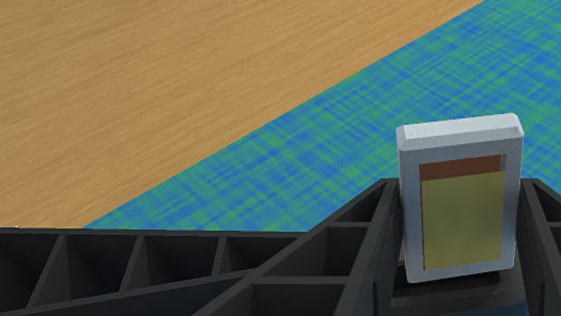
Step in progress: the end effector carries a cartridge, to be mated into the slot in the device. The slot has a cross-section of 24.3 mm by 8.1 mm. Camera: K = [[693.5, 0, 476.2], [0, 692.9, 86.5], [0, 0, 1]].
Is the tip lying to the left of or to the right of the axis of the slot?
right

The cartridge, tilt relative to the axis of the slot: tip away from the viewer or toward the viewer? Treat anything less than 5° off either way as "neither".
neither

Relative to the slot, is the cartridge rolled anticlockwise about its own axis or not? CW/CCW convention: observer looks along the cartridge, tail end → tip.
yes

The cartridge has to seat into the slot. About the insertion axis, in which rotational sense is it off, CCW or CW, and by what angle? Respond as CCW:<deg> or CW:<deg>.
CCW:2

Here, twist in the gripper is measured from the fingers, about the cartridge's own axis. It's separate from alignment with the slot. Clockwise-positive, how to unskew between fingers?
+10°

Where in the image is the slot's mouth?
(443, 273)

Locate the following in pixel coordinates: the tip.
(459, 267)

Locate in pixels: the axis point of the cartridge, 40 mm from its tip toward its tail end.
(459, 126)

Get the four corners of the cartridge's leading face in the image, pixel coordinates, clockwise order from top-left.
(410, 265), (503, 252), (508, 268), (412, 282)

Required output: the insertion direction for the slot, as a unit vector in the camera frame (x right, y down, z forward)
[-0.02, 0.79, 0.61]

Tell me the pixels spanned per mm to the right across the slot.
4.6

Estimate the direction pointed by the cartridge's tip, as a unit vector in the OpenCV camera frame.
[-0.02, 0.79, 0.61]

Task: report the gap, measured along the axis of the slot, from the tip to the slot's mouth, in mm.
1.7 mm

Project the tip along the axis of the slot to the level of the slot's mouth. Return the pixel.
(459, 272)

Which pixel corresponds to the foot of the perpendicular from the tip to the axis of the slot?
(443, 268)

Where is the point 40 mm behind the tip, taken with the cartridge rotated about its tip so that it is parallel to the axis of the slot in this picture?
(459, 126)

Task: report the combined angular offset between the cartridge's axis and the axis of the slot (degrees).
0°
